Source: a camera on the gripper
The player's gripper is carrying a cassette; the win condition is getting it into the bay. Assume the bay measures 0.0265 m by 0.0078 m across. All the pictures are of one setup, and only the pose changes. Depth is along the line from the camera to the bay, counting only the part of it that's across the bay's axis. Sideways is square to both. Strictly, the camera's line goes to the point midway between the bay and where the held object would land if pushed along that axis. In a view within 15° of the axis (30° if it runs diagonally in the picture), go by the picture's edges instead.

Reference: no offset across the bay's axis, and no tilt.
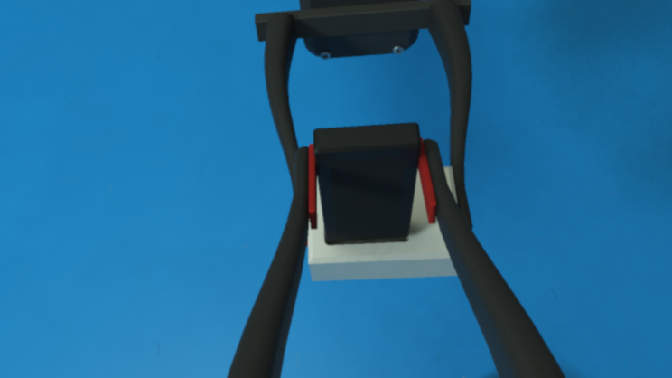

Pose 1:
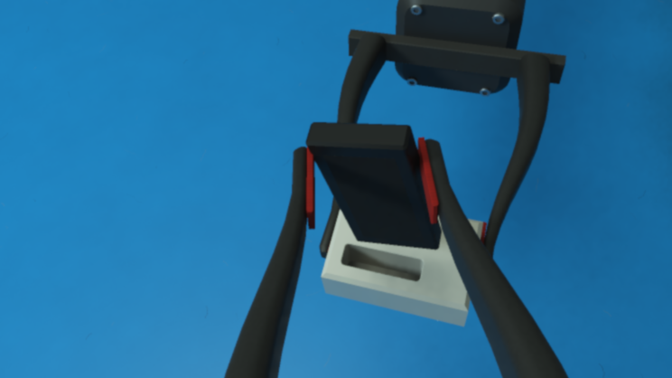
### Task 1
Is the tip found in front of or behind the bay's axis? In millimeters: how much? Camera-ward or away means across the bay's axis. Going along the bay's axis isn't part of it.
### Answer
Behind, 1 mm
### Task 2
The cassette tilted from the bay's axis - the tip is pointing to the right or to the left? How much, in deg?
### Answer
Right, 10 degrees
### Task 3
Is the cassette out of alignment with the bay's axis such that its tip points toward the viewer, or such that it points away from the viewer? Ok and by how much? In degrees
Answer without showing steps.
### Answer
Toward, 3 degrees
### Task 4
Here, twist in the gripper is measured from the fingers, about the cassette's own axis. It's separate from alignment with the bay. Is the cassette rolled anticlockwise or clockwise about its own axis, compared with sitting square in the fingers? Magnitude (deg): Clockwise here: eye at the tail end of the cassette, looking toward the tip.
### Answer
Clockwise, 16 degrees
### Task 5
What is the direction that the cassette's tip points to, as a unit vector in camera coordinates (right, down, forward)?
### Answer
[0.33, 0.54, 0.77]
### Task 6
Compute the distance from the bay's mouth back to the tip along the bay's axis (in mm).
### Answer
19 mm

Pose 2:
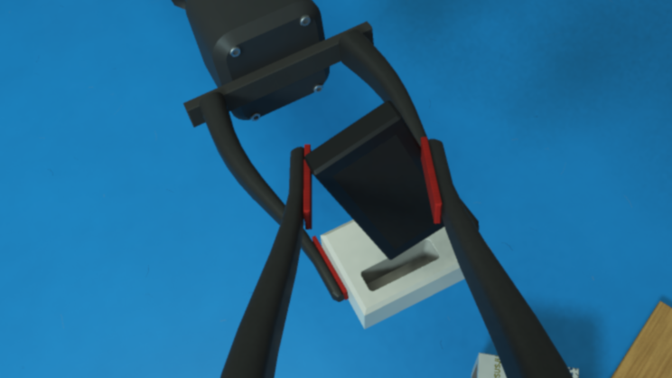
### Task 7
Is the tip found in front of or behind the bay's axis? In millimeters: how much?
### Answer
Behind, 3 mm
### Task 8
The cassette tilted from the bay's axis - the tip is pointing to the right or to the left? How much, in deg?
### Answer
Right, 21 degrees
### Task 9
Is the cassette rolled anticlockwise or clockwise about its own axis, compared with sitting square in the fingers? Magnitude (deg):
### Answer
Anticlockwise, 23 degrees
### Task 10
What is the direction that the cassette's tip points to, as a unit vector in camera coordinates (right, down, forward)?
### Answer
[0.47, 0.50, 0.73]
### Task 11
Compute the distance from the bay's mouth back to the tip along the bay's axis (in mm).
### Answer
23 mm

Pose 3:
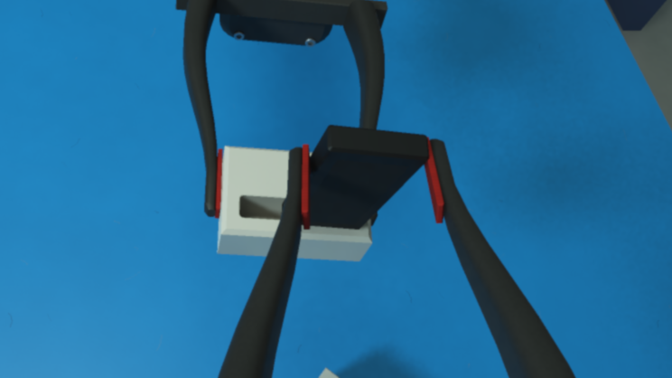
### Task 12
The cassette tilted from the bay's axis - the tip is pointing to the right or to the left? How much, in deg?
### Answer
Left, 5 degrees
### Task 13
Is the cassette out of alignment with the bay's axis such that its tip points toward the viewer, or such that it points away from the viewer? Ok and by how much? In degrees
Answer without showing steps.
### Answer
Away, 4 degrees
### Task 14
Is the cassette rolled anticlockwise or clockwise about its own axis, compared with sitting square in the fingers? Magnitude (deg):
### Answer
Clockwise, 2 degrees
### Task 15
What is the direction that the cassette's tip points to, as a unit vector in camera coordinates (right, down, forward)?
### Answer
[-0.19, 0.41, 0.89]
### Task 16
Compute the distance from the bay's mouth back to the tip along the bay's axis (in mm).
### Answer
1 mm

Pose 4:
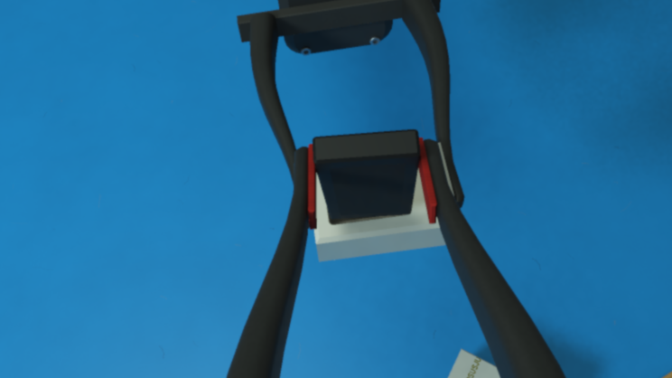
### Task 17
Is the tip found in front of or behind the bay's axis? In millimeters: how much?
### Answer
In front, 4 mm
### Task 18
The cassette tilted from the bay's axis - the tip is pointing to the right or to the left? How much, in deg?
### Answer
Right, 1 degree
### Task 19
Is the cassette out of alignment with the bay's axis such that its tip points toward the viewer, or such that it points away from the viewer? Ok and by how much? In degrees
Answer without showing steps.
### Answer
Away, 10 degrees
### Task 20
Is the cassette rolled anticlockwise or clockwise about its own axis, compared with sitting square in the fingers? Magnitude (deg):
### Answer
0 degrees
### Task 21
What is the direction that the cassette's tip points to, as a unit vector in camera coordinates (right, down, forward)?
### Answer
[0.15, 0.34, 0.93]
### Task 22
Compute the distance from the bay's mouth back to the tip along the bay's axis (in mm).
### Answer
10 mm

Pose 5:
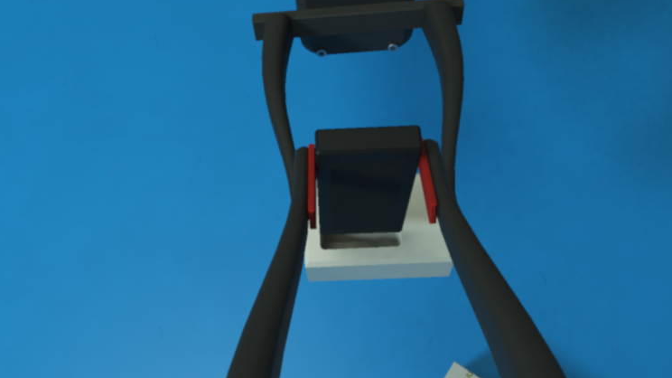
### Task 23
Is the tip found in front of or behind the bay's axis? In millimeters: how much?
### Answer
0 mm
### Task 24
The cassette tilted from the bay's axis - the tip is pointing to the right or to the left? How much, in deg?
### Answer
Left, 2 degrees
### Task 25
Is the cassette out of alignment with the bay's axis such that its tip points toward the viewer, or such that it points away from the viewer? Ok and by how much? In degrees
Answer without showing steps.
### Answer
0 degrees
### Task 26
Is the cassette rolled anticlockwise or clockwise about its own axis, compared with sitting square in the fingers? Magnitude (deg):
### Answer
0 degrees
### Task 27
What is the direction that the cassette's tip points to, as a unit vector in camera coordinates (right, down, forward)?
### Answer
[0.08, 0.46, 0.88]
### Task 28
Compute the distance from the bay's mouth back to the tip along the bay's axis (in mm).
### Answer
12 mm

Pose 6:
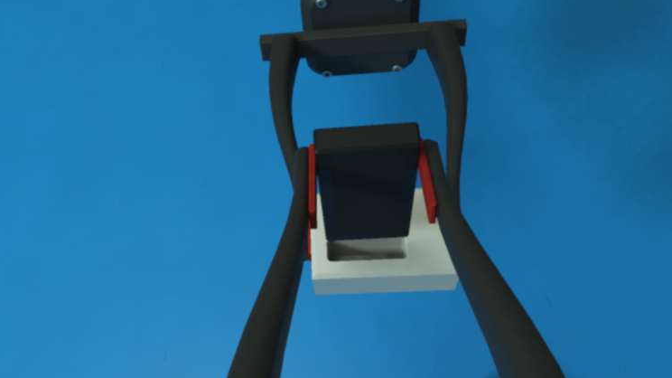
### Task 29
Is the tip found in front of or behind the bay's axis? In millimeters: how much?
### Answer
0 mm
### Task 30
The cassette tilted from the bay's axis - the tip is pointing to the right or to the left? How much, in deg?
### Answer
0 degrees
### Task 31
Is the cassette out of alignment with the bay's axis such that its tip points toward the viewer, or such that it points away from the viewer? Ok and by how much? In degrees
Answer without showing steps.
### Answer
0 degrees
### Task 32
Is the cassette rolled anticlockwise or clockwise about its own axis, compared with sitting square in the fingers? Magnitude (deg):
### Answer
0 degrees
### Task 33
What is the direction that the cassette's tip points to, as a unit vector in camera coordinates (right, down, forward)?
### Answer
[0.12, 0.50, 0.86]
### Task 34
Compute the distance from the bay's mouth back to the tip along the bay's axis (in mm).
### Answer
16 mm

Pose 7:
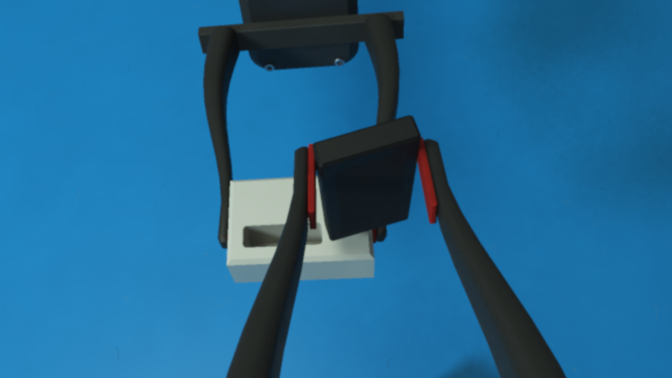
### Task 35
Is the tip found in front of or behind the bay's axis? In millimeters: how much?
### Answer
In front, 3 mm
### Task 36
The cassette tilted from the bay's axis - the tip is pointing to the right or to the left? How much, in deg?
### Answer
Right, 1 degree
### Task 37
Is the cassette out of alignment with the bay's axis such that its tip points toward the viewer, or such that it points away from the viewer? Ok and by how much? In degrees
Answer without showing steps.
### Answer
Away, 5 degrees
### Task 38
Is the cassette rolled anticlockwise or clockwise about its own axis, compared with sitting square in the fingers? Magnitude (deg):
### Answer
Anticlockwise, 14 degrees
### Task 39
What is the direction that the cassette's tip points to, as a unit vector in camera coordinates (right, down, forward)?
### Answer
[0.12, 0.44, 0.89]
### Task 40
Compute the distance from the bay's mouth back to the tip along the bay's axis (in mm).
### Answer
8 mm
